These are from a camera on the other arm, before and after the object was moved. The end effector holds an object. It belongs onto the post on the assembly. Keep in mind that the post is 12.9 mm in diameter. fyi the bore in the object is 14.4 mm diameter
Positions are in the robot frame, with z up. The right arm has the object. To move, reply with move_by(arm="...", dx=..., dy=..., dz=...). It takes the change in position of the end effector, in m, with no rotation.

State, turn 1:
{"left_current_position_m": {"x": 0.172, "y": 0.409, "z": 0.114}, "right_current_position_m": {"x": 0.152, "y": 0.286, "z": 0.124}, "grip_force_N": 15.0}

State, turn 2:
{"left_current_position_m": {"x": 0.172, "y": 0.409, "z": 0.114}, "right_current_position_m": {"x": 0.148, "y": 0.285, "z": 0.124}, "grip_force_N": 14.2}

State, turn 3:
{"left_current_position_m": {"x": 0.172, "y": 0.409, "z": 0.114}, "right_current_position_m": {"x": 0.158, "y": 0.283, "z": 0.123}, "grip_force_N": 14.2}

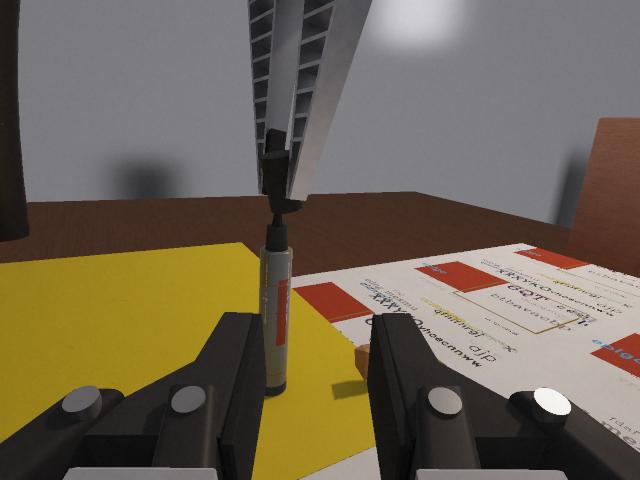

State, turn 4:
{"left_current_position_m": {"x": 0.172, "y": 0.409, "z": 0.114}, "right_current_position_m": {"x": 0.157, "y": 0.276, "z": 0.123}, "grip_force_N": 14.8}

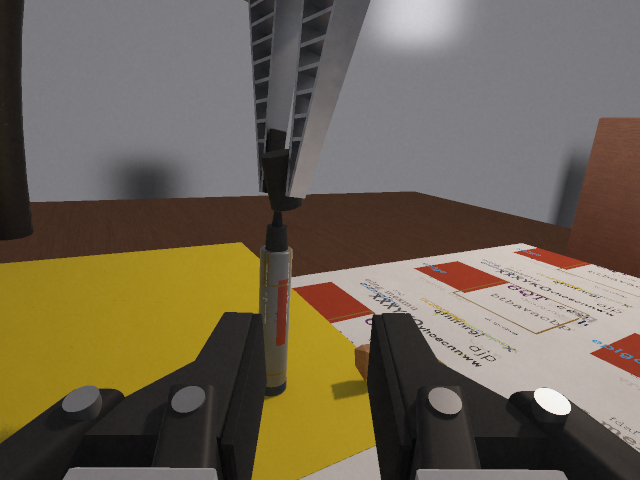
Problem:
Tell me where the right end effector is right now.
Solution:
{"x": 0.157, "y": 0.276, "z": 0.123}
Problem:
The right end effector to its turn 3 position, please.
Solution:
move_by(arm="right", dx=0.001, dy=0.007, dz=0.000)
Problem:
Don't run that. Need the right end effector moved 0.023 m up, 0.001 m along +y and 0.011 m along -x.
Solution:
move_by(arm="right", dx=-0.011, dy=0.001, dz=0.023)
